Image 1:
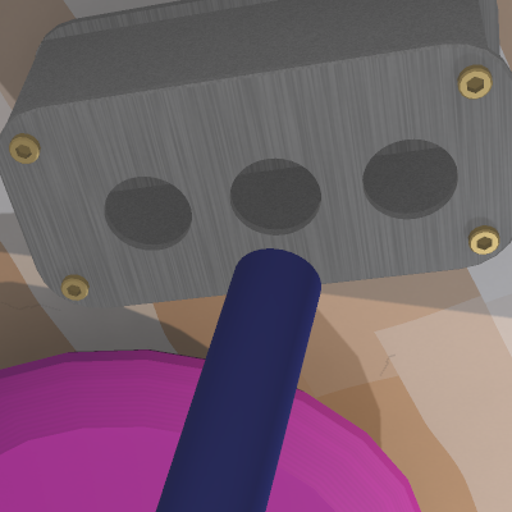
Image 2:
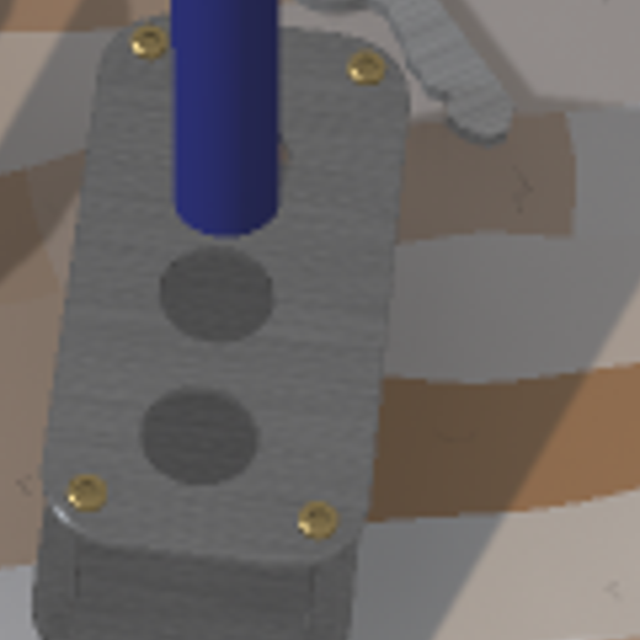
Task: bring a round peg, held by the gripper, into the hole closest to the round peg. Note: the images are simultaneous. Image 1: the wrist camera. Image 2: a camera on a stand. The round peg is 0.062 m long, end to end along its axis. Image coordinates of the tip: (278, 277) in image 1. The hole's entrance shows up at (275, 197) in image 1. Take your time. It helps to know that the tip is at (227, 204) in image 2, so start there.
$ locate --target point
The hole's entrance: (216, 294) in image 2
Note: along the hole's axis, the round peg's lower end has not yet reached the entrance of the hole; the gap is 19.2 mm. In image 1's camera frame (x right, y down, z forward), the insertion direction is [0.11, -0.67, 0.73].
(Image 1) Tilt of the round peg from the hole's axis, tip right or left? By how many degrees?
Right, 8 degrees

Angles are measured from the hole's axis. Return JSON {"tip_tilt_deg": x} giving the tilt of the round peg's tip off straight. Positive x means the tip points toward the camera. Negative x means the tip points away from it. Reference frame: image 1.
{"tip_tilt_deg": 7}

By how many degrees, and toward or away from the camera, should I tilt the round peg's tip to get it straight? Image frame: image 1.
7 degrees, away from the camera.

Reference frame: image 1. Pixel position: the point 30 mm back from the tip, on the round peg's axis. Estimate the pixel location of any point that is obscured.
(226, 456)

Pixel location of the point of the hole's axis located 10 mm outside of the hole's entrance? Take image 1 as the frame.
(271, 238)

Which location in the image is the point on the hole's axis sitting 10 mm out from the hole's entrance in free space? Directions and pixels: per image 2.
(222, 243)

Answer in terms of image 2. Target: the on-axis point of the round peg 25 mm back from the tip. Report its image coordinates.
(226, 36)

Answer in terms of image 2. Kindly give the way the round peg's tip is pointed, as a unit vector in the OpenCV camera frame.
[0.00, 0.74, 0.67]

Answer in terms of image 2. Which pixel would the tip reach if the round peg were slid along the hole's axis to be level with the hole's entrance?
(216, 304)

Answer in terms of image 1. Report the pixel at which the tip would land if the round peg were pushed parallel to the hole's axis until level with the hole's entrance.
(284, 196)
